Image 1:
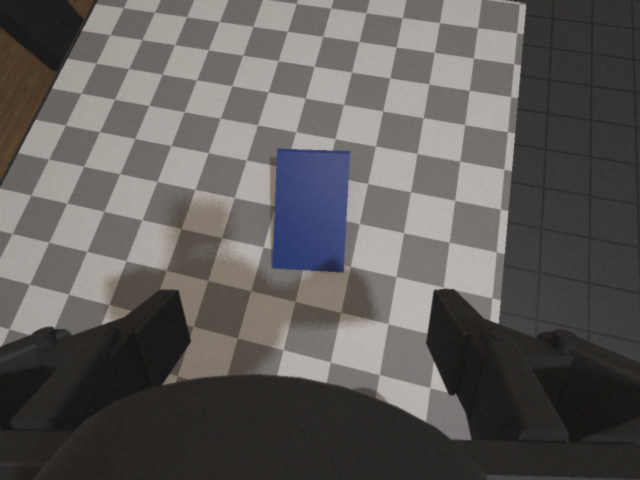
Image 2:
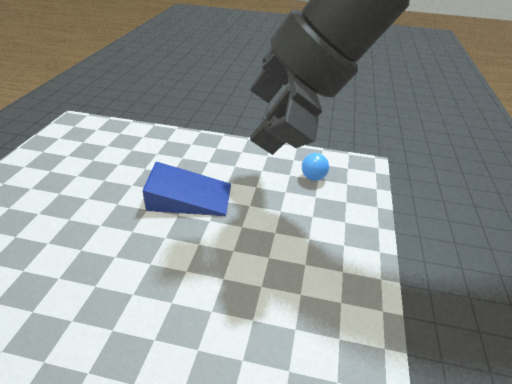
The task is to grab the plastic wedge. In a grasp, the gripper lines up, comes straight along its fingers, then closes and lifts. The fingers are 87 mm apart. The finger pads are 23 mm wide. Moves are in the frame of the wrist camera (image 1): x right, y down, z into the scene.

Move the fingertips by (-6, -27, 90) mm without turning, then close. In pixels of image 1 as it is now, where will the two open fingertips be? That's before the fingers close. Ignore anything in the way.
(240, 241) and (367, 240)

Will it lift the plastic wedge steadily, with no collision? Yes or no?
Yes
